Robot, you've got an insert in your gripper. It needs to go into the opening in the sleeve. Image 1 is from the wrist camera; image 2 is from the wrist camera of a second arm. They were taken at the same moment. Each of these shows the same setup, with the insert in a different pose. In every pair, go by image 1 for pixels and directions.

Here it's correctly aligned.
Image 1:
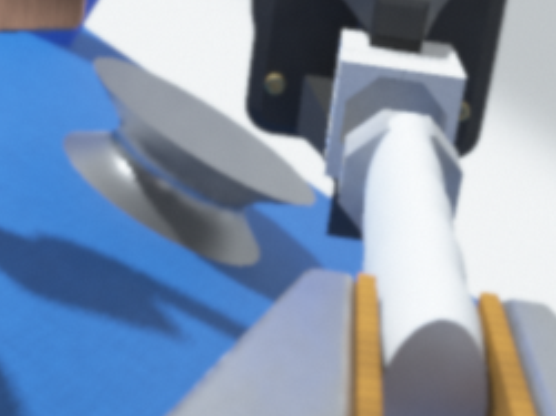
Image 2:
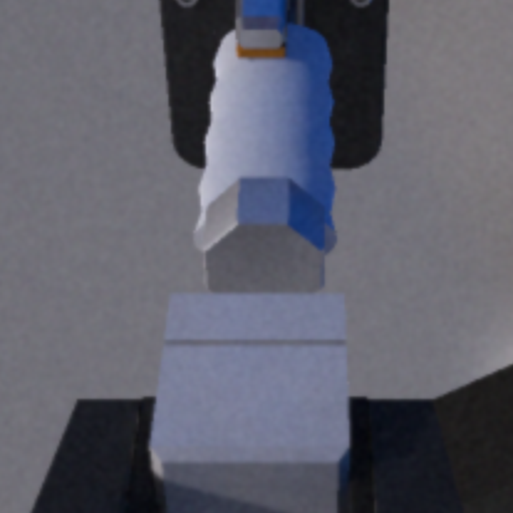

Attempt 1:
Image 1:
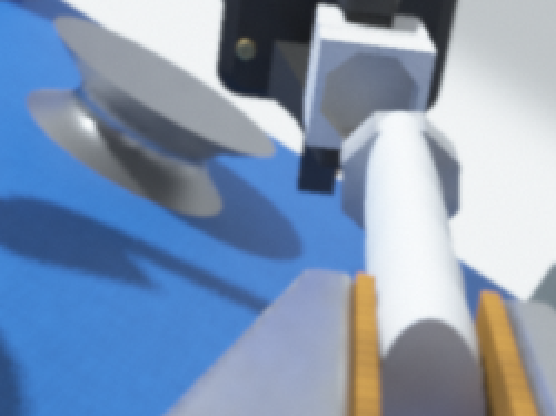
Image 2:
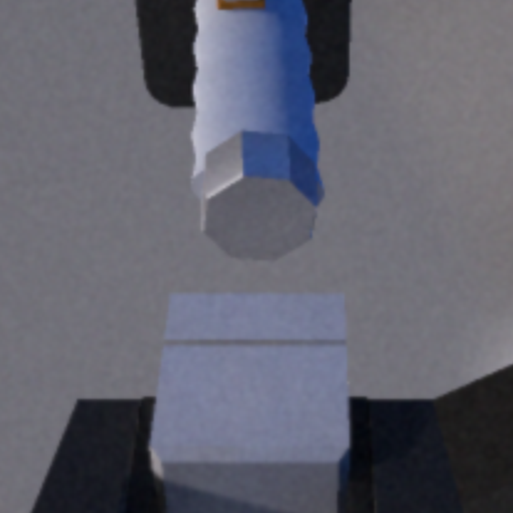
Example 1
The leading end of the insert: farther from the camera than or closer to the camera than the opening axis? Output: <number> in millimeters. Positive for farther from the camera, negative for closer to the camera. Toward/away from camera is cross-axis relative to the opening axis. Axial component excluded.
-0.4
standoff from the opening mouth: 29.1 mm

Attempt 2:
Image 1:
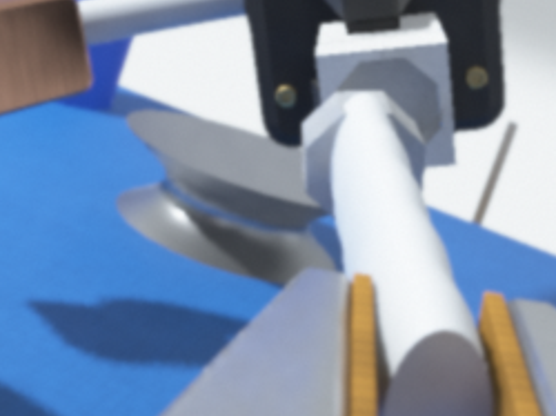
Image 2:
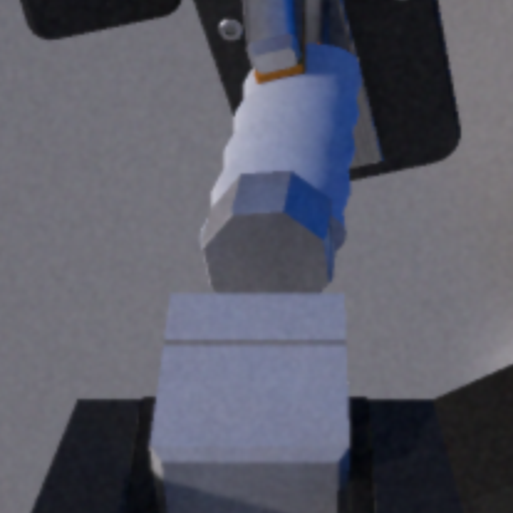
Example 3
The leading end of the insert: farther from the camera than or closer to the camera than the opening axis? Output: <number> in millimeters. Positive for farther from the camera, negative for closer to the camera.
0.8
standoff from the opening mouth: 11.6 mm
